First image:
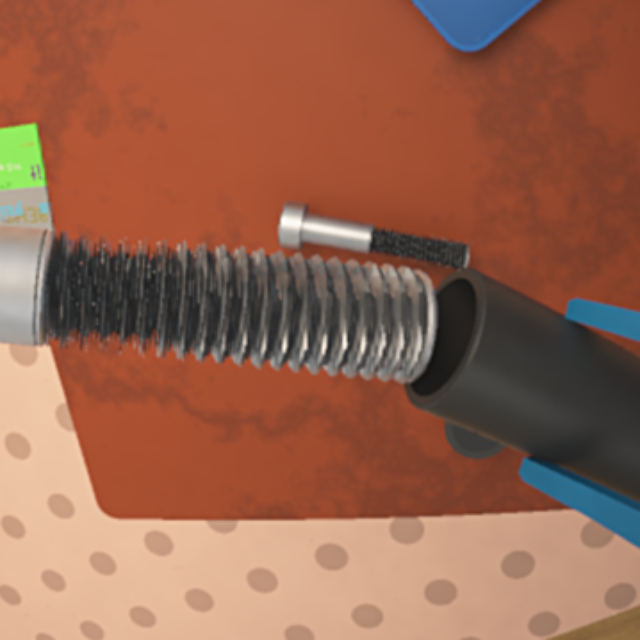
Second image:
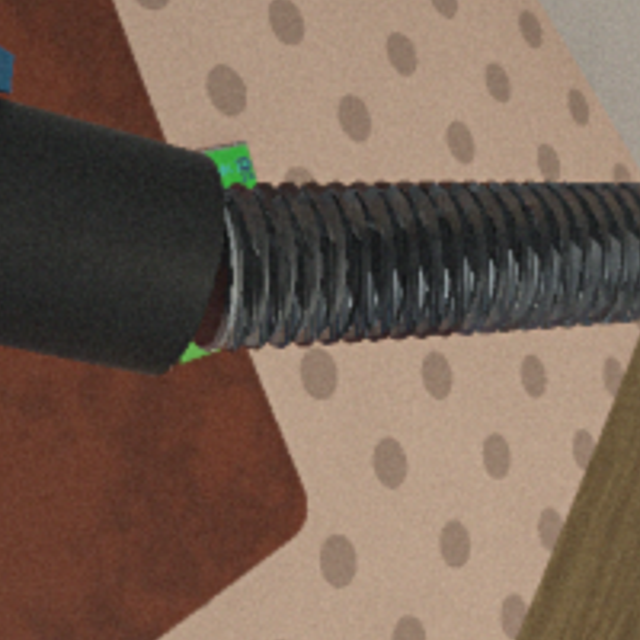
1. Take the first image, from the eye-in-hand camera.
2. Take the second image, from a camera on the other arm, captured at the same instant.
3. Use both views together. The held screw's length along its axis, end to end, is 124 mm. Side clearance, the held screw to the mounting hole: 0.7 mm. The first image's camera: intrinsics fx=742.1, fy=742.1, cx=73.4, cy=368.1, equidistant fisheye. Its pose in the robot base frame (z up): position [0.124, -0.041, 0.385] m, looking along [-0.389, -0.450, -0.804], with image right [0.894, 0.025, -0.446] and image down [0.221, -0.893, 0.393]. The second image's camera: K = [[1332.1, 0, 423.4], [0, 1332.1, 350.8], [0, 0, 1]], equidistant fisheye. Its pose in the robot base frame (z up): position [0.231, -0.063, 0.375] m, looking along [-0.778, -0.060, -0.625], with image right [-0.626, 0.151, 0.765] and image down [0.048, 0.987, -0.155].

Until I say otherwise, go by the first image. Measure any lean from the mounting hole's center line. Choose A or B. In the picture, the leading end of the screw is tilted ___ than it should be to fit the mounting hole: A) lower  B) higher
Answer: B

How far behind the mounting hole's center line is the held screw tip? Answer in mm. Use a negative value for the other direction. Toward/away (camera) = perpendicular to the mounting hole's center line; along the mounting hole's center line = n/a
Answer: 3.3

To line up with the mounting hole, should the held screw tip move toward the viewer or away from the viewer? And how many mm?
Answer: 3.3 mm toward
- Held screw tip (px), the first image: [415, 326]
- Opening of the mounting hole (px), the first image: [441, 336]
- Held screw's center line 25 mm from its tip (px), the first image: [277, 310]
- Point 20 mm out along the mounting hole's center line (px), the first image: [339, 292]
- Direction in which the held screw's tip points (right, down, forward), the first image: [0.99, 0.09, -0.05]
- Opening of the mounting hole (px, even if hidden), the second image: [177, 264]
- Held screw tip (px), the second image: [198, 268]
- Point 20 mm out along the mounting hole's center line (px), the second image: [332, 302]
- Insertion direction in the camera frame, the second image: [-0.83, -0.19, -0.52]
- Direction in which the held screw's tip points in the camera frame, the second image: [-0.87, 0.07, -0.49]
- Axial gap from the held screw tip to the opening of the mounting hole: 3.8 mm
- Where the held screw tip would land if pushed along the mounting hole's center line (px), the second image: [168, 261]
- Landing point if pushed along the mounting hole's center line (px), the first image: [433, 334]

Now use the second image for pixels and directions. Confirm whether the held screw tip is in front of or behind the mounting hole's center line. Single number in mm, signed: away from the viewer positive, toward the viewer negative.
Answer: 3.3

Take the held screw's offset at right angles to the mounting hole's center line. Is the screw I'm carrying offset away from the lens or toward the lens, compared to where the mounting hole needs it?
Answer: It's offset away from the lens.
